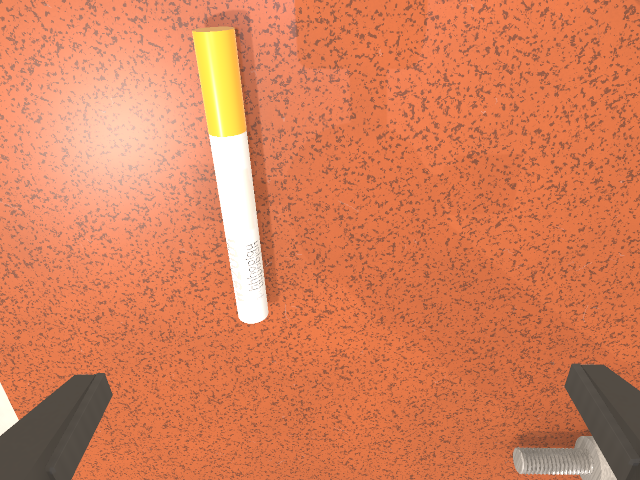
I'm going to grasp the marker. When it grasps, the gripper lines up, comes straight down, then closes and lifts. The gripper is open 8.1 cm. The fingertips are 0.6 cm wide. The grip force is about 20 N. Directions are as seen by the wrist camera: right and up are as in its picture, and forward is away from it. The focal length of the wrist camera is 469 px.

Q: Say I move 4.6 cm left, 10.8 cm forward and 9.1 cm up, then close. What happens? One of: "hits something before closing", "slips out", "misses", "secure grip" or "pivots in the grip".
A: secure grip

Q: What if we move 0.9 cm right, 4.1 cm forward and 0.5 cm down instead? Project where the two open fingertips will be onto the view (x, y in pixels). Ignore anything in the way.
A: (212, 357) and (520, 350)
